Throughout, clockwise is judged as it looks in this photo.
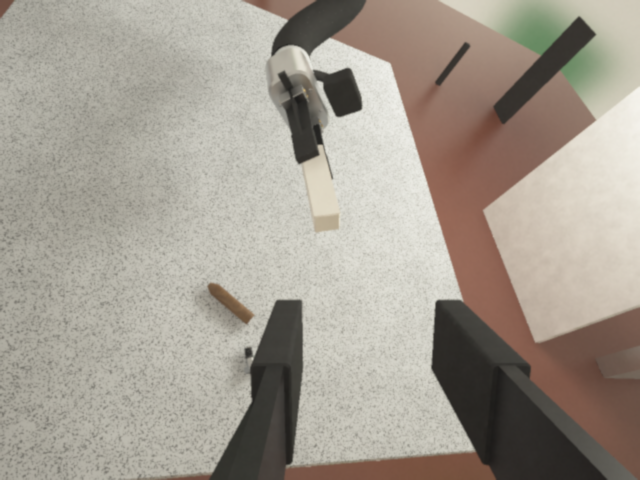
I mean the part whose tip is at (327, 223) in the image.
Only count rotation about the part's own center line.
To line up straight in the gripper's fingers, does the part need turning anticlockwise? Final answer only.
yes
